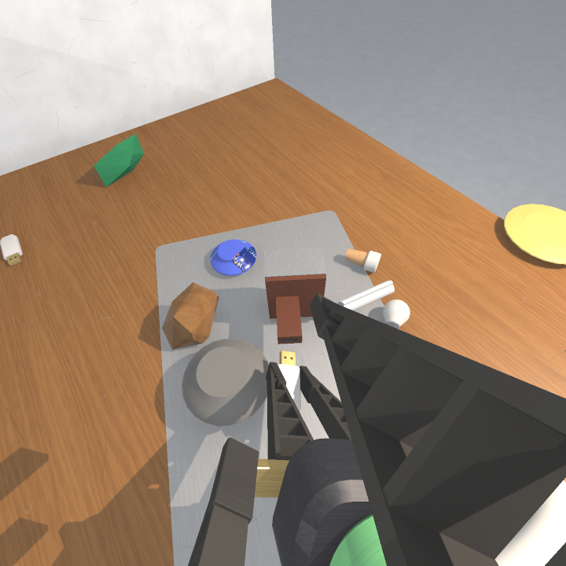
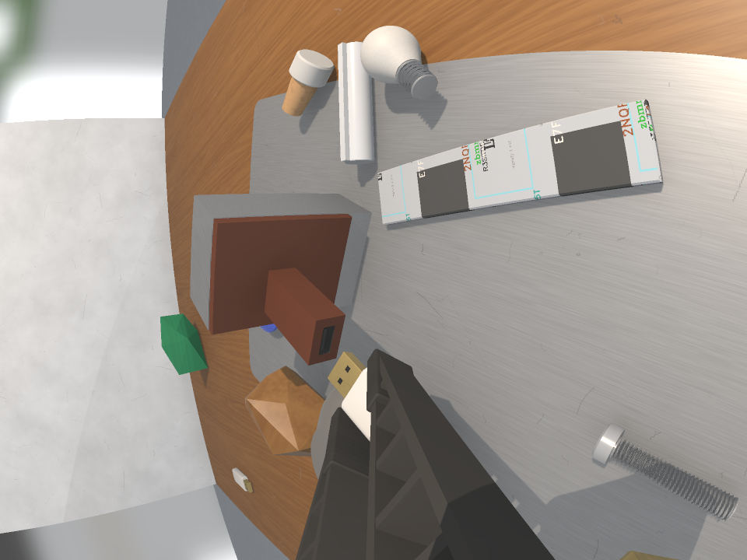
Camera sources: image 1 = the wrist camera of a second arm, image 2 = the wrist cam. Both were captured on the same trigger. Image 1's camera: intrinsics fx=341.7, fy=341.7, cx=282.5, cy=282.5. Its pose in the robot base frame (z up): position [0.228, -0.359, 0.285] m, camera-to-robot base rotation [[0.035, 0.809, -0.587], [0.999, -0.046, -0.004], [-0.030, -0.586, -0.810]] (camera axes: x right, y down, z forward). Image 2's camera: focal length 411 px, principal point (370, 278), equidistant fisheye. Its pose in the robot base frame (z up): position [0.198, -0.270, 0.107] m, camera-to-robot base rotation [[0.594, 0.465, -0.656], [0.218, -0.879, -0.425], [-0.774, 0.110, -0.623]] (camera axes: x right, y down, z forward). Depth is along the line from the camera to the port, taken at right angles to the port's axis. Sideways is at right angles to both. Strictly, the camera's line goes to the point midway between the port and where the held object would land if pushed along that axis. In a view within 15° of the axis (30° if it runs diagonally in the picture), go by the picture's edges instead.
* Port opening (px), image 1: (289, 340)
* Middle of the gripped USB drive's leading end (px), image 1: (287, 352)
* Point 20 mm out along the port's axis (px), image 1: (291, 363)
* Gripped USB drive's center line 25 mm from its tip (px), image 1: (287, 383)
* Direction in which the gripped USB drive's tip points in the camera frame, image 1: [-0.01, -0.81, 0.59]
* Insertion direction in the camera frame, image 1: [-0.04, -0.81, 0.59]
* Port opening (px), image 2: (326, 340)
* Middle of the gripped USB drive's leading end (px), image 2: (339, 365)
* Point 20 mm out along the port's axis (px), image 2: (358, 373)
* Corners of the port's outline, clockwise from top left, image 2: (323, 327), (335, 325), (329, 352), (318, 355)
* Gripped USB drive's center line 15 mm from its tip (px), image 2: (364, 393)
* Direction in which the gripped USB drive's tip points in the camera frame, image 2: [-0.59, -0.49, 0.64]
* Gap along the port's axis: 11 mm
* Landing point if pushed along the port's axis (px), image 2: (322, 346)
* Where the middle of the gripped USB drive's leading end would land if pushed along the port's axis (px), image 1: (286, 339)
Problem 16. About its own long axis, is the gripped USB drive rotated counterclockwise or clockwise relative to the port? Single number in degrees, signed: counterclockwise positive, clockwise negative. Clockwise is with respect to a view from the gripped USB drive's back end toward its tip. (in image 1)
-21
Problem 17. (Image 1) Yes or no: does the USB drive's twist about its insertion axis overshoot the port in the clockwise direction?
Yes
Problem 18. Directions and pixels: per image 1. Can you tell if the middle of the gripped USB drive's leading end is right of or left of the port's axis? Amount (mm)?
Left, 2 mm
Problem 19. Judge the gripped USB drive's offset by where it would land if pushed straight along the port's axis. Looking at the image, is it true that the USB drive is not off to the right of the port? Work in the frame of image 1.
Yes
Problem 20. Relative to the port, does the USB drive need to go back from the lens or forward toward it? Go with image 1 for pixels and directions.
Back from the lens, 1 mm.
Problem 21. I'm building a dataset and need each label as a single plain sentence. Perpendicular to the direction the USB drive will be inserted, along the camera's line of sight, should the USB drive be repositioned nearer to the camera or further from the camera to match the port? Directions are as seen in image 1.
It should be repositioned further from the camera.
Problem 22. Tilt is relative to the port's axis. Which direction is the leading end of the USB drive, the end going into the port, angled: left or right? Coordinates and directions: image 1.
right
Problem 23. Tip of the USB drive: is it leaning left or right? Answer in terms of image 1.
Right.
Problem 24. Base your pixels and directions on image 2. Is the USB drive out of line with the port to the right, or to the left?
left
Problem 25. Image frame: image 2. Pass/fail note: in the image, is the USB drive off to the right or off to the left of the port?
Off to the left
